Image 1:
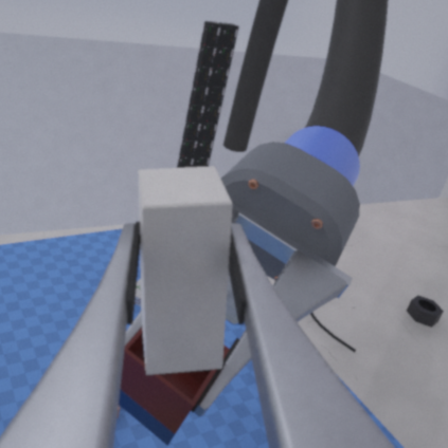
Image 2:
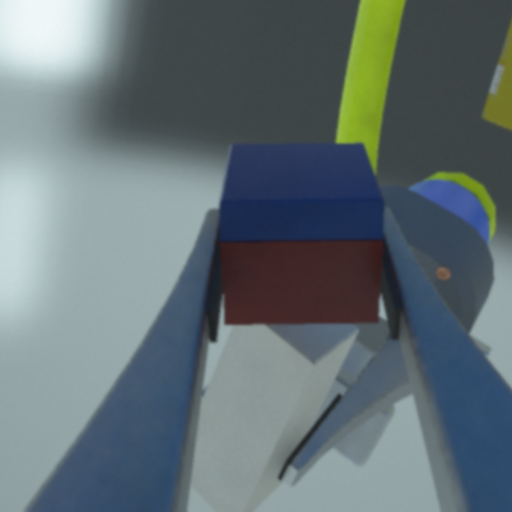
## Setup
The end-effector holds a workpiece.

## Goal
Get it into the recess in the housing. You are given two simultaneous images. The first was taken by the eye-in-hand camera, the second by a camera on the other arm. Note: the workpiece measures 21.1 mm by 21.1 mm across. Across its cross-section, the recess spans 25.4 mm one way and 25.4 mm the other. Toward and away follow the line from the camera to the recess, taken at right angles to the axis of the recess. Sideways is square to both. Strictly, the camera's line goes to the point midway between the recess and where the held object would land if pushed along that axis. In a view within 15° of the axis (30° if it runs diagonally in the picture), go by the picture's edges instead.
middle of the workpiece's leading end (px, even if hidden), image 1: [179, 344]
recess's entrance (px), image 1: [178, 348]
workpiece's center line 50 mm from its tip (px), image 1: [181, 193]
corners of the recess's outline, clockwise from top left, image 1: [166, 305], [225, 348], [192, 400], [127, 349]
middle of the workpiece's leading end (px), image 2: [302, 316]
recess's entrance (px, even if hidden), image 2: [299, 282]
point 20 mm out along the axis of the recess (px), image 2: [299, 364]
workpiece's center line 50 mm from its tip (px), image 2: [232, 469]
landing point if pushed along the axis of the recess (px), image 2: [302, 247]
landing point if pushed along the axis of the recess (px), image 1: [160, 379]

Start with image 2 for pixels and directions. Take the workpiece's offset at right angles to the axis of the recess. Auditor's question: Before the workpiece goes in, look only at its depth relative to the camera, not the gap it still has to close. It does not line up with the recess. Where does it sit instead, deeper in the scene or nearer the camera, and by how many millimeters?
Deeper in the scene, 14 mm

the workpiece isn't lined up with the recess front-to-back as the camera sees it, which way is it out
back, away from the camera

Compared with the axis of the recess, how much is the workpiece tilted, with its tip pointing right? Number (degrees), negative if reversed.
21

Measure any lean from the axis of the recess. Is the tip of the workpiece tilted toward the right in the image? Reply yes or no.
yes

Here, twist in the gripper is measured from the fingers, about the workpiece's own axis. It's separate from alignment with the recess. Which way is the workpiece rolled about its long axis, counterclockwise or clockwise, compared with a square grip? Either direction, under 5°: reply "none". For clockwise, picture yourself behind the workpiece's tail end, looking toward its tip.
counterclockwise

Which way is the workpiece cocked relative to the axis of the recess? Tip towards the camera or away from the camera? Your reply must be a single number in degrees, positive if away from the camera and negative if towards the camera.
-1

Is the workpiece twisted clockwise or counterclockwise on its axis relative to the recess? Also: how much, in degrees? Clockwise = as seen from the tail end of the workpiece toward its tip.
counterclockwise, 36°

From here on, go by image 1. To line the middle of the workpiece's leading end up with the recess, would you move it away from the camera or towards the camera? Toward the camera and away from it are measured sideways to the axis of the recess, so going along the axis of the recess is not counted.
away

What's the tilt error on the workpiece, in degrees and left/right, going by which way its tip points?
21° right

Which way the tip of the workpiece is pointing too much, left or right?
It points too much to the right.

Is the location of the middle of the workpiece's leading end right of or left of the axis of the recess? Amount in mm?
0 mm
